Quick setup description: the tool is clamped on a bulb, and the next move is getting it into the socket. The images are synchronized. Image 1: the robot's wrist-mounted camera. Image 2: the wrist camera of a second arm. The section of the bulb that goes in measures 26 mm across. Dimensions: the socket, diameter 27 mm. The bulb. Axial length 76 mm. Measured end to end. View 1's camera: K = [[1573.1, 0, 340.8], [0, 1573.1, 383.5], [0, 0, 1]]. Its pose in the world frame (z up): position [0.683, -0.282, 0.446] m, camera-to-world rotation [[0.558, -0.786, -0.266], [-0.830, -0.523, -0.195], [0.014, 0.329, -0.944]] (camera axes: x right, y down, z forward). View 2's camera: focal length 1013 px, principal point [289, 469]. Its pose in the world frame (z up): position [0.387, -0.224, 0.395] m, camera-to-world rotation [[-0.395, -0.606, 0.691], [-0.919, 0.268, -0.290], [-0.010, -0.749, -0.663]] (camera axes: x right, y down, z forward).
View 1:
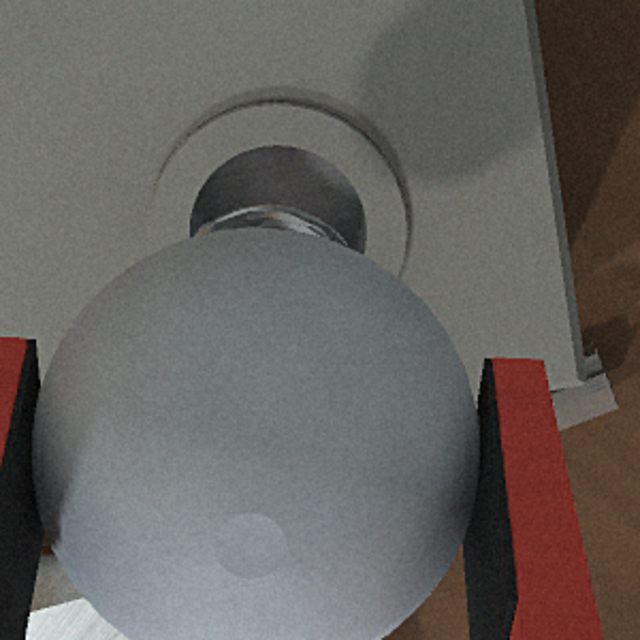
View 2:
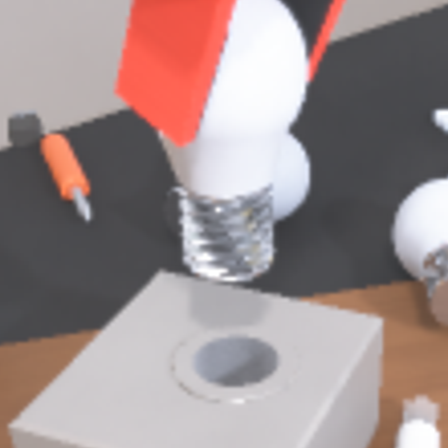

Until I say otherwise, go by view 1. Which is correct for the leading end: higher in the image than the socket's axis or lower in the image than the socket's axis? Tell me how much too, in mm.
0.2 mm higher
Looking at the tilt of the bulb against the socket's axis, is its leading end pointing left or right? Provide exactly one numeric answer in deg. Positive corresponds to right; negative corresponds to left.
0
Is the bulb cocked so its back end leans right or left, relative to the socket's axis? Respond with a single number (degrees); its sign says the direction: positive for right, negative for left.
0
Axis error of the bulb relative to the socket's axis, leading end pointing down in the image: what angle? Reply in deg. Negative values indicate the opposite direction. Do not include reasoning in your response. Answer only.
0
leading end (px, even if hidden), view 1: [269, 296]
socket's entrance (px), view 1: [278, 233]
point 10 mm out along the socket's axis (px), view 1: [276, 250]
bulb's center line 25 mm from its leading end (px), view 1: [264, 357]
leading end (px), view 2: [229, 260]
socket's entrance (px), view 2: [235, 360]
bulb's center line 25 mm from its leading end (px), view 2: [225, 178]
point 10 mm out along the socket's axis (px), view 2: [234, 333]
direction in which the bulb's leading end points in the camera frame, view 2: [0.00, 0.75, 0.66]
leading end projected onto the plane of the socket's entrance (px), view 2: [234, 361]
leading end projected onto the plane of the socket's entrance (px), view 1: [276, 232]
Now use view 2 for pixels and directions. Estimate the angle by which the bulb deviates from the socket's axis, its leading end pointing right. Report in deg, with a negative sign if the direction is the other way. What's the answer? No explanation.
0
